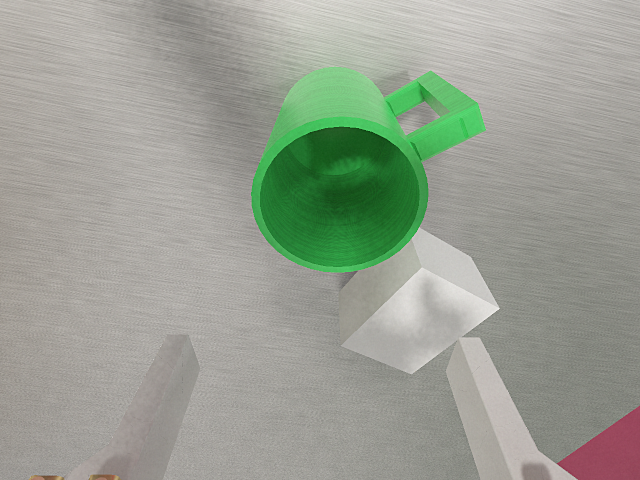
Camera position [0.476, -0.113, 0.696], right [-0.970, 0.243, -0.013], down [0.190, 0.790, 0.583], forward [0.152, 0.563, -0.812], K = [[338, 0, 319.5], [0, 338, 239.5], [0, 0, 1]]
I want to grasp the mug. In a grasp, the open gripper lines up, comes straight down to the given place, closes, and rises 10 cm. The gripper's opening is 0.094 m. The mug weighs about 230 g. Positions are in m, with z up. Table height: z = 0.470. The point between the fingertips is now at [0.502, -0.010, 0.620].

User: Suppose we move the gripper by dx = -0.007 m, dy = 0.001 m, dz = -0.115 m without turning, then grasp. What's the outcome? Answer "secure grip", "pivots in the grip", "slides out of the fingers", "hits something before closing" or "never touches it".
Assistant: slides out of the fingers

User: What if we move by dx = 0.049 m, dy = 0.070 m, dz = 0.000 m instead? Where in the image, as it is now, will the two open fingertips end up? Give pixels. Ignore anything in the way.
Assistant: [168, 449] and [354, 452]

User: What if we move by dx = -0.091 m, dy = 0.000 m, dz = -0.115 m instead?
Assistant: [392, 169] and [549, 170]

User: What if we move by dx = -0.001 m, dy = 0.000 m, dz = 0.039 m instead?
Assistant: [152, 472] and [496, 477]

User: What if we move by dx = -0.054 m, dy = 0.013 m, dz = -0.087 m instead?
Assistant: [338, 223] and [503, 224]
